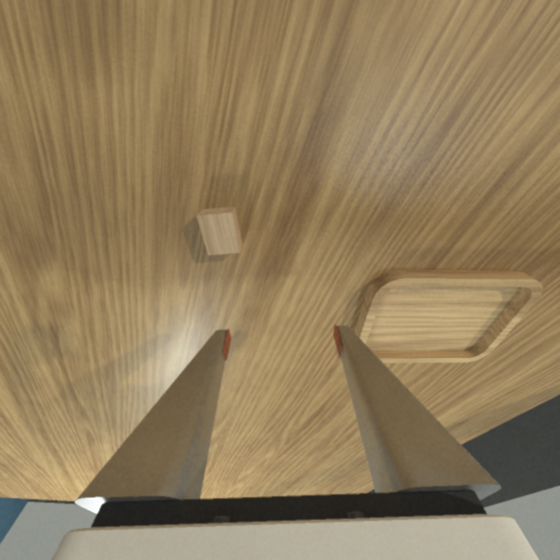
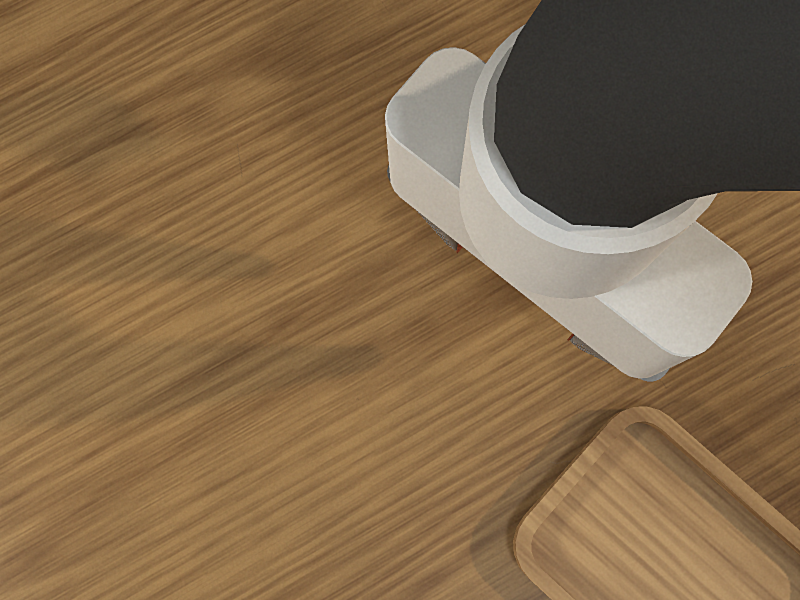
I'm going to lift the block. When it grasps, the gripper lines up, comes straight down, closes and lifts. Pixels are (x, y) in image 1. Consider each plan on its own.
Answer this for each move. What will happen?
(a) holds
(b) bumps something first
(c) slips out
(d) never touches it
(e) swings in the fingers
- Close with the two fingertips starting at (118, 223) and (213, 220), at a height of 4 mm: b
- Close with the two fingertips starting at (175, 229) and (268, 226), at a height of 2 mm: a
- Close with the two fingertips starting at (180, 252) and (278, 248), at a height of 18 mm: d
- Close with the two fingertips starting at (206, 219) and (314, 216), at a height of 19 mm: d
